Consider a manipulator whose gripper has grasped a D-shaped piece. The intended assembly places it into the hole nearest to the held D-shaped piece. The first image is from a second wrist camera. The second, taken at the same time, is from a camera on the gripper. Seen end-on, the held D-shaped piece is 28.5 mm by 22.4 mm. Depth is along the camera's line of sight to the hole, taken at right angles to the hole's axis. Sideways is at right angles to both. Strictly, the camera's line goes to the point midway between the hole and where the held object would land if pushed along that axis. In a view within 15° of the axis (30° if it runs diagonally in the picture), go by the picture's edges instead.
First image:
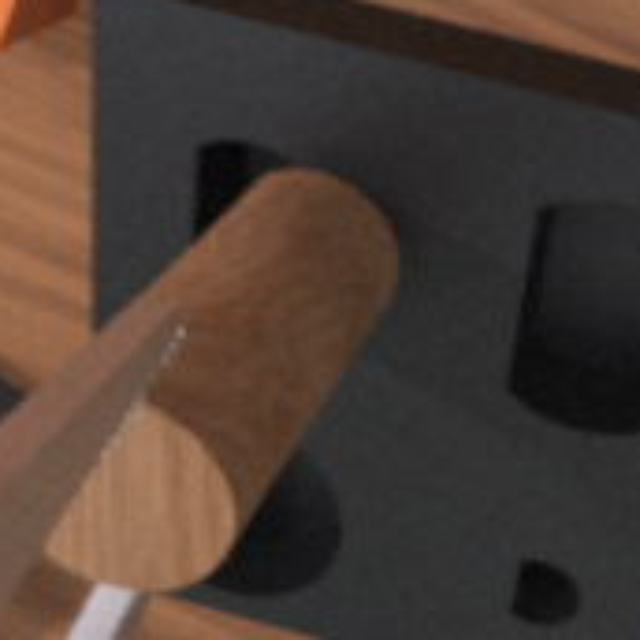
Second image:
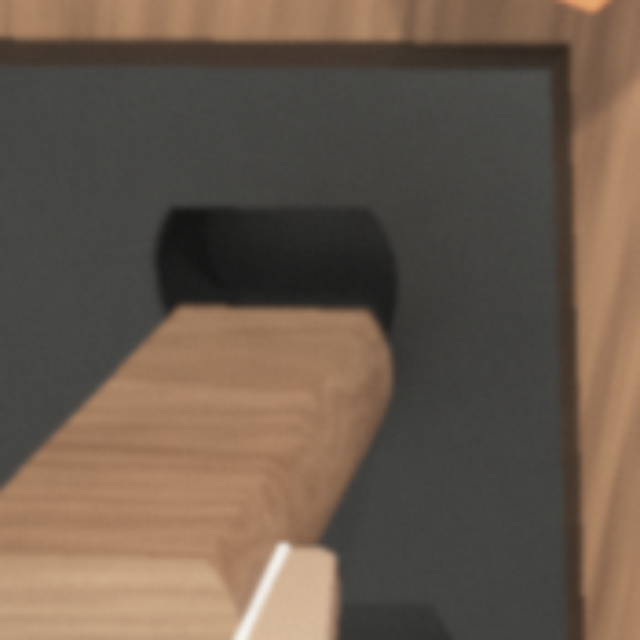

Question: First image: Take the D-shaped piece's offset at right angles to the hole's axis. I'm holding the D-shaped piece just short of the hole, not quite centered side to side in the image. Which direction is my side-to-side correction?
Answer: Leftward.

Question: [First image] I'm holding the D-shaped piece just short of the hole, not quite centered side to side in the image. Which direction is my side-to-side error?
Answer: Rightward.
